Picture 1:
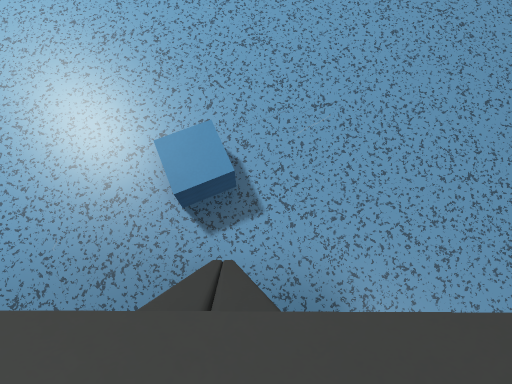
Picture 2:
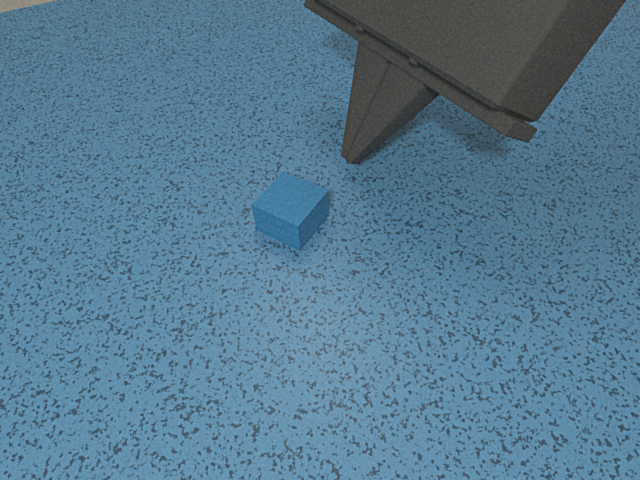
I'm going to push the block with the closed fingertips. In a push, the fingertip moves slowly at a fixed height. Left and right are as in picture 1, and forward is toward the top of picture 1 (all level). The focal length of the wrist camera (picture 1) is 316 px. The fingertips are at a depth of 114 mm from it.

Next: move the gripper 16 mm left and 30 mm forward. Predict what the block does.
It slides, and turns clockwise by about 15° (seen from above).

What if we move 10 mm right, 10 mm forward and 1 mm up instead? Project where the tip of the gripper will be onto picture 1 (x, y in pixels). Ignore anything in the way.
[252, 239]
